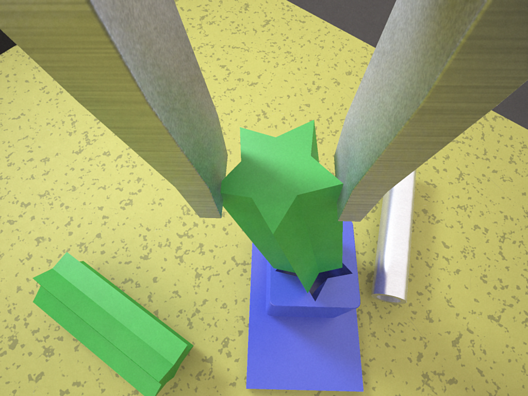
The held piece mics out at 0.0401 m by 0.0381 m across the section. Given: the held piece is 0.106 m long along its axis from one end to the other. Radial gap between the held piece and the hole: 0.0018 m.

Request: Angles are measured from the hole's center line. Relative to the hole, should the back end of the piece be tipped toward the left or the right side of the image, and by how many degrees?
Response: Toward the right side, 14 degrees
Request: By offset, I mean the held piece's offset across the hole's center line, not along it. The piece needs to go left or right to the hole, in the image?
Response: Right
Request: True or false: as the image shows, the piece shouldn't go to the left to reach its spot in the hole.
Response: True
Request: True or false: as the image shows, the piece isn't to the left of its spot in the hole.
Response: False
